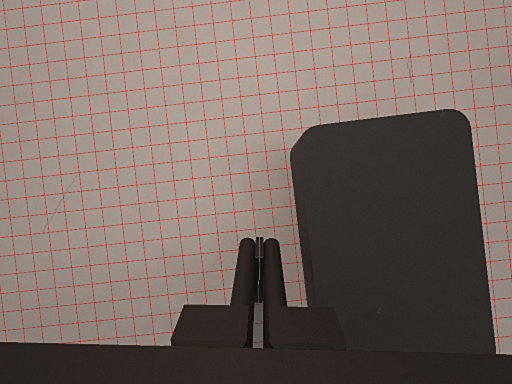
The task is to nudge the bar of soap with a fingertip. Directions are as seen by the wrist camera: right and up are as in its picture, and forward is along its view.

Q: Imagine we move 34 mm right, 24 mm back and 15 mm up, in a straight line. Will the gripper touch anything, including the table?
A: Yes

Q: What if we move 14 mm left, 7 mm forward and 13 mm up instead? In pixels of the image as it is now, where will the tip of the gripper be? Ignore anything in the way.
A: [227, 223]

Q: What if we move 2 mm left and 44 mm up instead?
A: [253, 147]
